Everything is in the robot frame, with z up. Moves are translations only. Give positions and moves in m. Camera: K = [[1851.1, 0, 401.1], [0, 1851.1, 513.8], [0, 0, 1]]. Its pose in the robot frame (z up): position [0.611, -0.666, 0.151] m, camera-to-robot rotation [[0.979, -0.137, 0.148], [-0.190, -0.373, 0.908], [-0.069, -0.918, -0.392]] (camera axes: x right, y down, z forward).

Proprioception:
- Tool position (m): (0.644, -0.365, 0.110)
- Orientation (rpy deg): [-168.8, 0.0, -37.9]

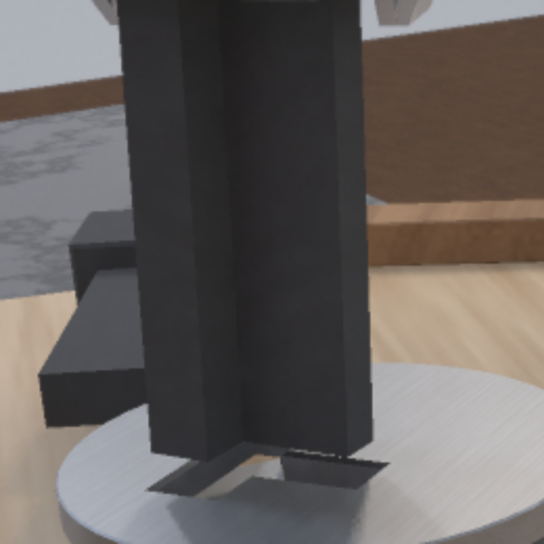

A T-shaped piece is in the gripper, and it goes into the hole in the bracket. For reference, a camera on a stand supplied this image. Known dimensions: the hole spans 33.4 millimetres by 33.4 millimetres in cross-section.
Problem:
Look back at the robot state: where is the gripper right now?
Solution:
(0.644, -0.365, 0.110)
